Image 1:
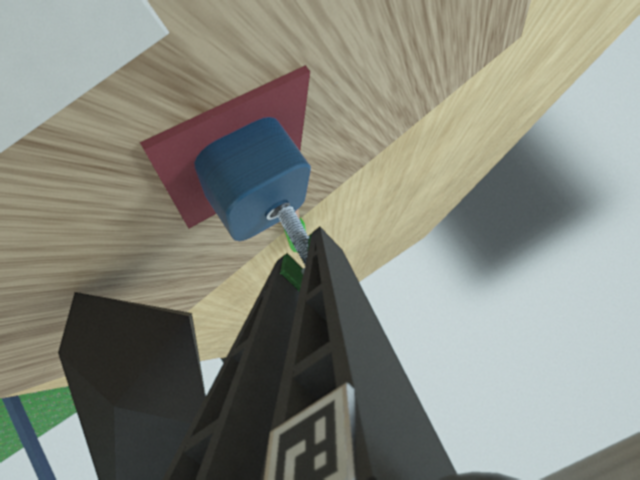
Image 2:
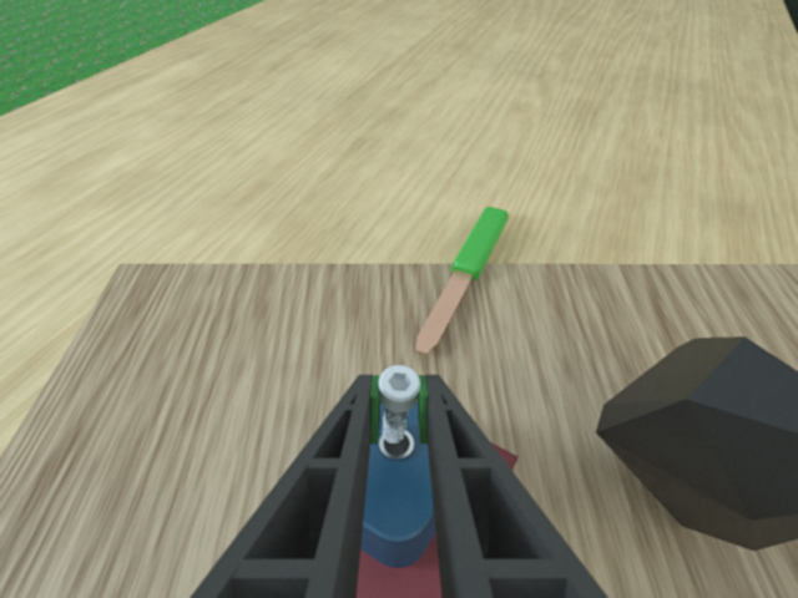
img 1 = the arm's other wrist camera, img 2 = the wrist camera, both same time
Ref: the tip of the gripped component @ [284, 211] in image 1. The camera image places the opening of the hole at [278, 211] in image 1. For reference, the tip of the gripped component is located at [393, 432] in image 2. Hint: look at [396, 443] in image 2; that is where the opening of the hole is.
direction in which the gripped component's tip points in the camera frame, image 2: [-0.06, 0.63, 0.77]
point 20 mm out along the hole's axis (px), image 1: [303, 247]
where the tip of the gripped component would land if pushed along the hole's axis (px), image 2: [393, 433]
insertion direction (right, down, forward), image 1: [-0.56, -0.80, 0.21]
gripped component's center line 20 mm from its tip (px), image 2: [396, 406]
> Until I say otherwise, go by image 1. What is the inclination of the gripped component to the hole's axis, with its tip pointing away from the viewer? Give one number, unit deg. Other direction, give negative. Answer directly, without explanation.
5.1
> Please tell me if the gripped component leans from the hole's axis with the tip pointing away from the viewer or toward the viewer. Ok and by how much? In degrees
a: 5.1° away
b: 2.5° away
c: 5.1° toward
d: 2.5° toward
a
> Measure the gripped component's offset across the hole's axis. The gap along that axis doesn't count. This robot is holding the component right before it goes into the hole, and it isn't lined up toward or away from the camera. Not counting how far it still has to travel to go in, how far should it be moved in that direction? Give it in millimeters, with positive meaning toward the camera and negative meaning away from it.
+3.1 mm
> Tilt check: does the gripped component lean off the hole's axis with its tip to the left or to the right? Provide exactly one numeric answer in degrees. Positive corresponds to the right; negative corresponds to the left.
5.4
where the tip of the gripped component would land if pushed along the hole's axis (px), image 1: [284, 210]
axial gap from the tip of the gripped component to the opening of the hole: 0.6 mm
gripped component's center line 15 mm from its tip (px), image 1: [299, 239]
